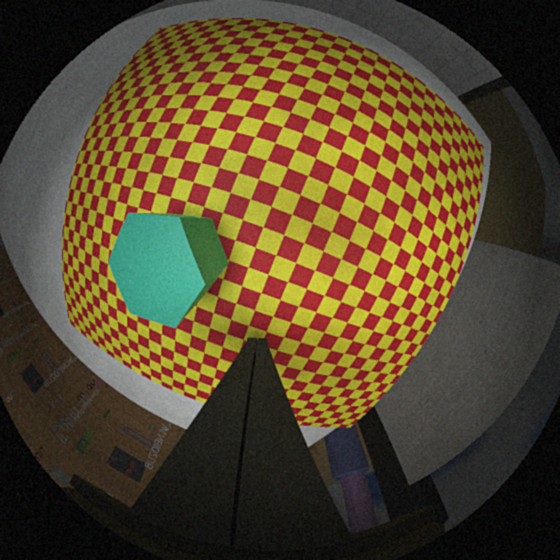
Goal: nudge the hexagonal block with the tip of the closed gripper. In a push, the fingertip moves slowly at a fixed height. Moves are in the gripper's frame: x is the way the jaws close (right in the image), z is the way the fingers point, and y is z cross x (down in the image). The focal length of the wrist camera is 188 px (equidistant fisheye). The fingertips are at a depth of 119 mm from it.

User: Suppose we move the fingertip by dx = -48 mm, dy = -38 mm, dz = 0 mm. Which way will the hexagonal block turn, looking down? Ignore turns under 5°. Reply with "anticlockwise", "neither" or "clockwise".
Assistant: clockwise
